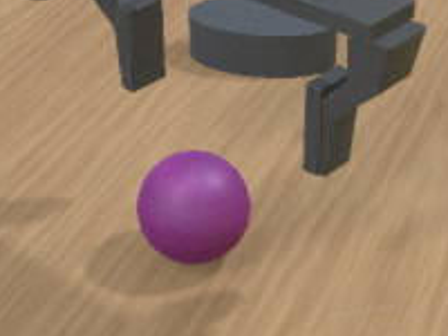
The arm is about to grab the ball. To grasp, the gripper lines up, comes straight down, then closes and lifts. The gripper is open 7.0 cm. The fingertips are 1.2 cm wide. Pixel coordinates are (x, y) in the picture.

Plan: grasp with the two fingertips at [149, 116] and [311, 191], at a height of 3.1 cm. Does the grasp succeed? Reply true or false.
false
